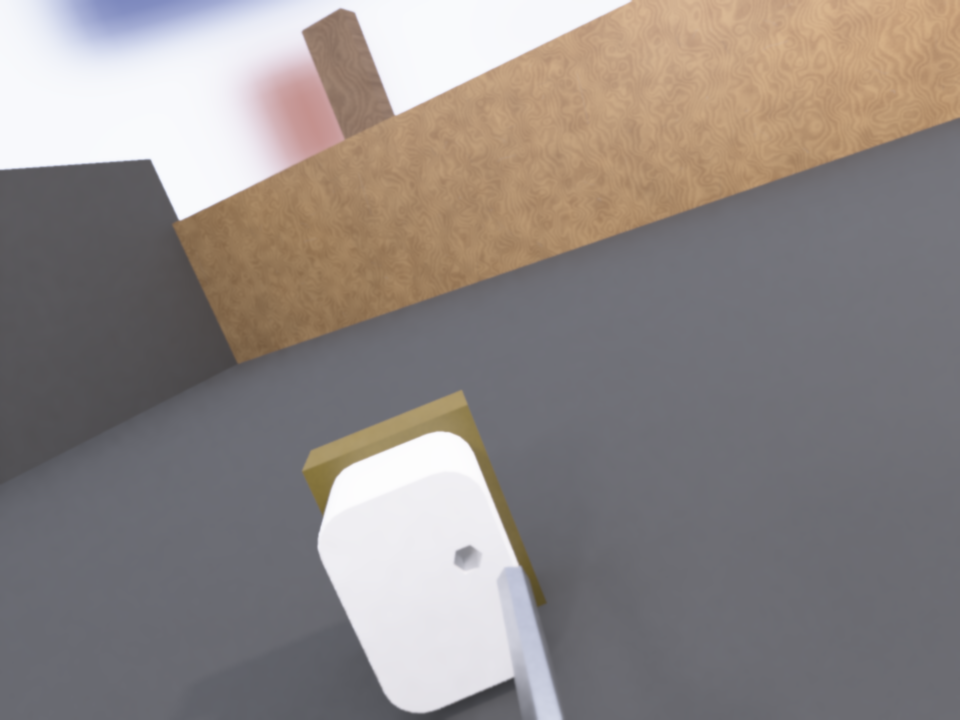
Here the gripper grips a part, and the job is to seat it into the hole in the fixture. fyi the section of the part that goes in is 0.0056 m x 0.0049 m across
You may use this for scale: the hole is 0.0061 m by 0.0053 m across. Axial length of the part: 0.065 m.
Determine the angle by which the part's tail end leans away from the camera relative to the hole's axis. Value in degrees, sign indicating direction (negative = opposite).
0

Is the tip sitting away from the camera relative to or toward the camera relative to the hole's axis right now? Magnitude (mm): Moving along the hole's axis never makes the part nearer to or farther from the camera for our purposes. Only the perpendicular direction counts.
1.6 mm toward

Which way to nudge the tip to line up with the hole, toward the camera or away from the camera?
away
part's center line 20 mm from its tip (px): [529, 649]
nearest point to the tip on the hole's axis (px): [475, 597]

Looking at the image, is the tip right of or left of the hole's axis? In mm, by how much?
6.9 mm right
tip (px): [512, 578]
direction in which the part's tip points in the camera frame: [-0.07, -0.19, 0.98]

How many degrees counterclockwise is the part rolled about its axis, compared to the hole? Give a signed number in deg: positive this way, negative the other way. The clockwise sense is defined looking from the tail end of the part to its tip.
-21

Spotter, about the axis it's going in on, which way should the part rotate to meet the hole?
Counterclockwise

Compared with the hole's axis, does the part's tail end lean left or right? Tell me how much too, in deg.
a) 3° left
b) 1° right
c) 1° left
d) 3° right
a

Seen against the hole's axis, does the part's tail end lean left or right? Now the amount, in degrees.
3° left
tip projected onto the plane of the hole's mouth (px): [500, 542]
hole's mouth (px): [467, 559]
